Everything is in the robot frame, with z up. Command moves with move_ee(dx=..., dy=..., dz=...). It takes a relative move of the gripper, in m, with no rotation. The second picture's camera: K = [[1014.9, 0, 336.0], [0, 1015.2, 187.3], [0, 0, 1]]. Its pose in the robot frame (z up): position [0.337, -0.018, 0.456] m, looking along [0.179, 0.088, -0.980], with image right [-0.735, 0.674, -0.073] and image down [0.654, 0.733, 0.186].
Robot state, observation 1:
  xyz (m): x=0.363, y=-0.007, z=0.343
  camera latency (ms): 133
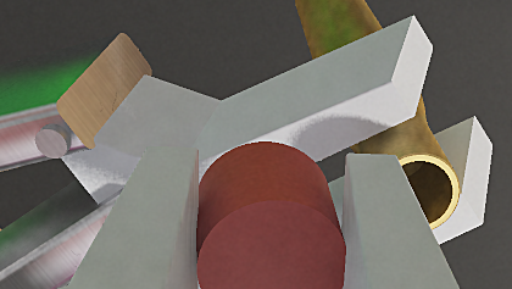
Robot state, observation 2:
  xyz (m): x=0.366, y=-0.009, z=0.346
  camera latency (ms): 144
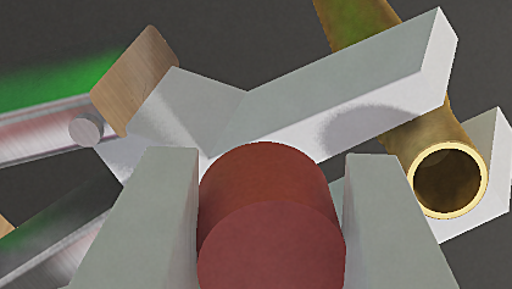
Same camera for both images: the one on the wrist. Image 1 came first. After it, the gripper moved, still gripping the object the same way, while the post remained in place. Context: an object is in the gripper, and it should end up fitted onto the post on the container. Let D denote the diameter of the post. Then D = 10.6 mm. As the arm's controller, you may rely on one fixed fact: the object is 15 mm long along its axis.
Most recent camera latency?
144 ms

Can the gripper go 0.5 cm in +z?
move_ee(dx=0.000, dy=0.000, dz=0.005)
